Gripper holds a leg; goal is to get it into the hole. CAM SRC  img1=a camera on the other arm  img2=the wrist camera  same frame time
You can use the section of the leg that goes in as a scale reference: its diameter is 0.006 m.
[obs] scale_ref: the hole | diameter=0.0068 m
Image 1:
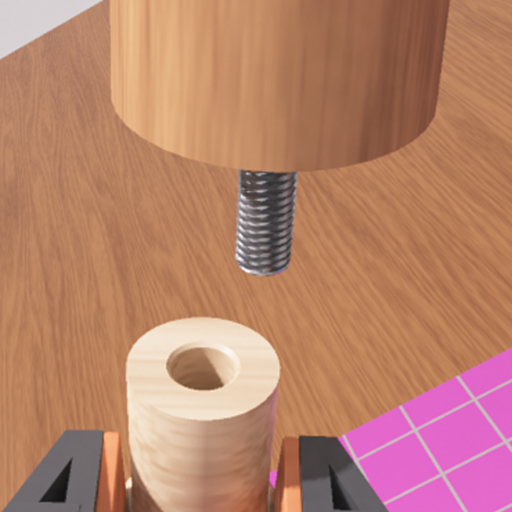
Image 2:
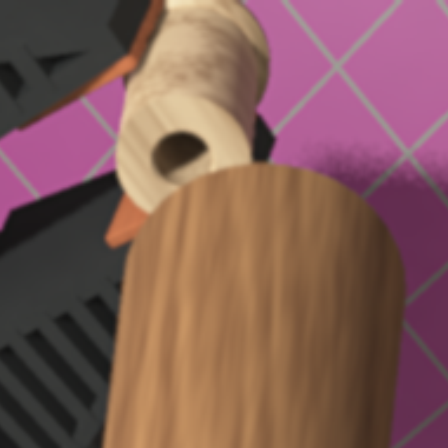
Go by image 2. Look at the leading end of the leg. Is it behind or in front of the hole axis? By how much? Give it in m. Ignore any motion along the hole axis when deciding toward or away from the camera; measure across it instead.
in front, 0.0011 m

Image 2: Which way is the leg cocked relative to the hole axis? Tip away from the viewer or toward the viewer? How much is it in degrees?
0°

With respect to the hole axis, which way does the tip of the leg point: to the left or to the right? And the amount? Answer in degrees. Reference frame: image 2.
right, 2°

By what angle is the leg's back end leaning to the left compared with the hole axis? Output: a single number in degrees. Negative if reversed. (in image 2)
2

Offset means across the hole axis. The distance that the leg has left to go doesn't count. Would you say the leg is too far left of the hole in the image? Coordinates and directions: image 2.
No
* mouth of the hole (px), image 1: (203, 365)
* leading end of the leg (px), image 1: (263, 261)
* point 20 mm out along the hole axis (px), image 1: (207, 198)
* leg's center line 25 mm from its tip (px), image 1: (275, 36)
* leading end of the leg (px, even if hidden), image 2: (275, 193)
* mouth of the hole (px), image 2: (183, 161)
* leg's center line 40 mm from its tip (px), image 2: (250, 414)
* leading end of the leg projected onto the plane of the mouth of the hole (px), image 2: (277, 161)
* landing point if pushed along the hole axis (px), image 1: (259, 311)

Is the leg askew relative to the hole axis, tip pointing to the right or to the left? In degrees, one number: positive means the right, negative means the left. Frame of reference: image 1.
1
